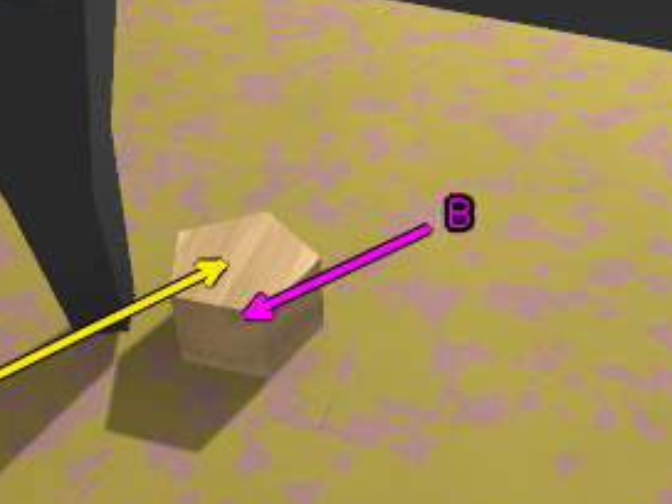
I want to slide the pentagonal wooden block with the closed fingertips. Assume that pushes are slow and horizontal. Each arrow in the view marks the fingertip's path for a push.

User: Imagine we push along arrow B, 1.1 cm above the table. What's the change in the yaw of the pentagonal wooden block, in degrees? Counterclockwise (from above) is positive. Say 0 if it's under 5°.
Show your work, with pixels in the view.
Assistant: The push goes from [427, 229] to [248, 314].
In the view, it goes mostly left.
The center of mass is at [244, 294].
The push's line passes below the center of mass.
Pushing left, below the center of mass, turns it clockwise.
Answer: -42
